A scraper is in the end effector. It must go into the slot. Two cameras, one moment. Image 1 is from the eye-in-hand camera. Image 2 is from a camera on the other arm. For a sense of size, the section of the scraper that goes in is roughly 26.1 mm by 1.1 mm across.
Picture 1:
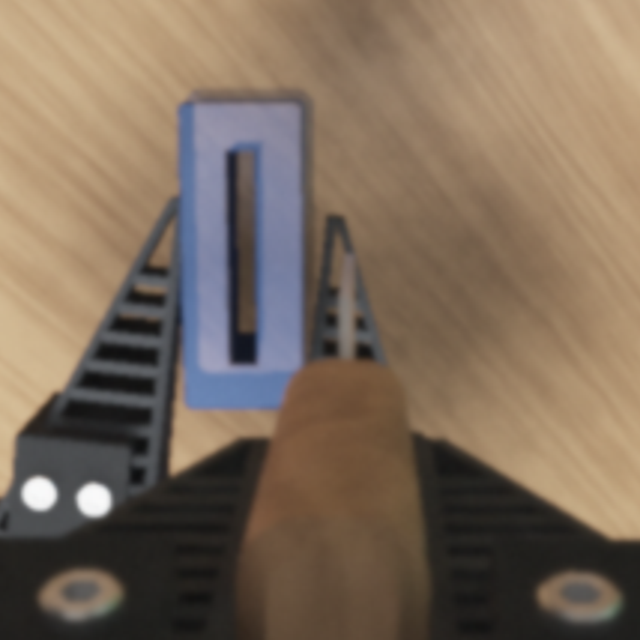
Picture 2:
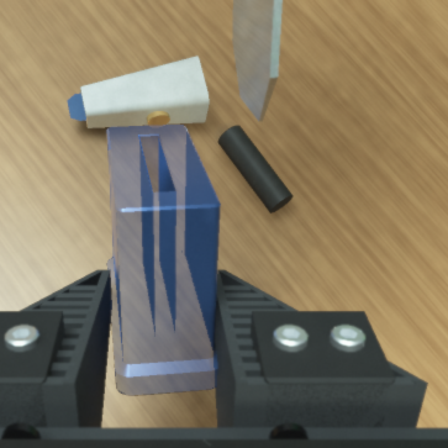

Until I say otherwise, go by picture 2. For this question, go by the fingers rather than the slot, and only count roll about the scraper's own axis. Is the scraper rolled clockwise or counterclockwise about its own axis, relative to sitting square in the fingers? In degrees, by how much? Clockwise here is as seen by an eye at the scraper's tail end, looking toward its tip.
0°

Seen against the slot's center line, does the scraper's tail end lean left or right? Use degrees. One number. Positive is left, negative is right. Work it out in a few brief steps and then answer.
Tip at (250, 108)
10 mm back along its center line: (253, 43)
If it were straight, that would be at (255, 42)
The difference has a component of 1.9 px left
At about 6.59 px/mm, that's 1.9 / 6.59 = 0.3 mm
Its tail end leans asin(0.3 / 10) = 2° that way, so its tip points right
So: +2

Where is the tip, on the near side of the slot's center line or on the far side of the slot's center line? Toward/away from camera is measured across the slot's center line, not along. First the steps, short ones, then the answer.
Tip at (250, 108), slot at (156, 160)
Gap along the axis ≈ 11.8 mm
Pushed straight in, it lands at (246, 177)
Its miss has a component of 16.2 px to the near side
Scale that way ≈ 2.08 px/mm
Offset = 16.2 / 2.08 = 7.8 mm
So: Near side

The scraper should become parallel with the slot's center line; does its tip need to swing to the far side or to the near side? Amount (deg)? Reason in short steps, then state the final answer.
If it were straight, the scraper would be seen about 74° from end-on
It's seen about 74° from end-on
Its tail end leans 74 - 74 = 0°
So: 0°

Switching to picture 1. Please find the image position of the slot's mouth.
(241, 259)

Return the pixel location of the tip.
(349, 349)

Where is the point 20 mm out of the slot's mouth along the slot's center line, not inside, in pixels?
(234, 277)

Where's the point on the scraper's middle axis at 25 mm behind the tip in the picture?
(347, 385)

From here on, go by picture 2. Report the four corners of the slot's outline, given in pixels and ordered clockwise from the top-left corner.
(139, 135), (158, 134), (176, 190), (153, 191)

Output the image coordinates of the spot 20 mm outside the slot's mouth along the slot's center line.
(154, 43)

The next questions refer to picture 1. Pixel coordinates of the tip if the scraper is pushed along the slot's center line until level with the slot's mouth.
(348, 334)

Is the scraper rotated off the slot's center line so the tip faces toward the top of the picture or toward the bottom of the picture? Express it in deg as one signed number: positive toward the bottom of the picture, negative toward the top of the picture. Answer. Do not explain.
0
